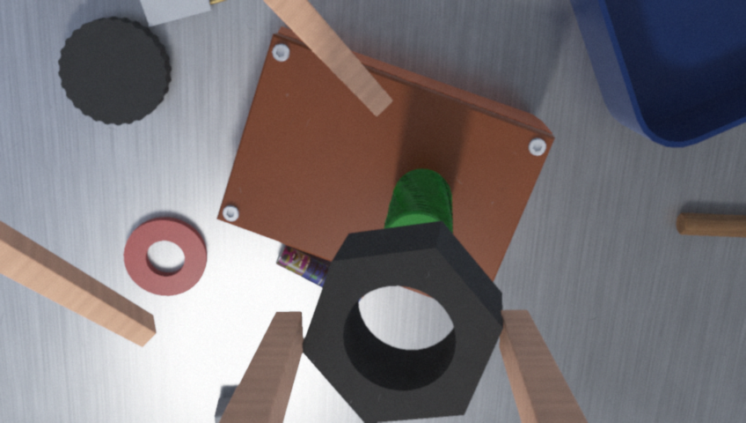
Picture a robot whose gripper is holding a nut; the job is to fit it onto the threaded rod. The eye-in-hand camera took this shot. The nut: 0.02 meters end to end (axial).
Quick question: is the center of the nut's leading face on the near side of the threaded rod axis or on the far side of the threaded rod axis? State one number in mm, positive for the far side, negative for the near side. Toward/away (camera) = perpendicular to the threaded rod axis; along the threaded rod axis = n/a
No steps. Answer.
-6

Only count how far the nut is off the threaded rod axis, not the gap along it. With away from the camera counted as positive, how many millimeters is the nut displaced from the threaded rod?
-6 mm

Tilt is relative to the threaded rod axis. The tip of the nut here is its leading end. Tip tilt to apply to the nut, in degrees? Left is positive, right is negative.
+4°

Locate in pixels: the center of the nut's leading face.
(408, 303)

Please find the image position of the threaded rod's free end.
(416, 247)

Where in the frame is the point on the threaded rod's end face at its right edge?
(450, 250)

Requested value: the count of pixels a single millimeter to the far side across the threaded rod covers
3.0

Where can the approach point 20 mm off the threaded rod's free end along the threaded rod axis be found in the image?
(414, 268)

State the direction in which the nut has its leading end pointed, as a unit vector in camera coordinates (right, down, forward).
[0.15, -0.27, 0.95]

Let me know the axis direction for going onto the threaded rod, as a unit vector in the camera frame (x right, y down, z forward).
[0.09, -0.26, 0.96]

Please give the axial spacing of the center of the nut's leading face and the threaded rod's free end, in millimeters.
61 mm
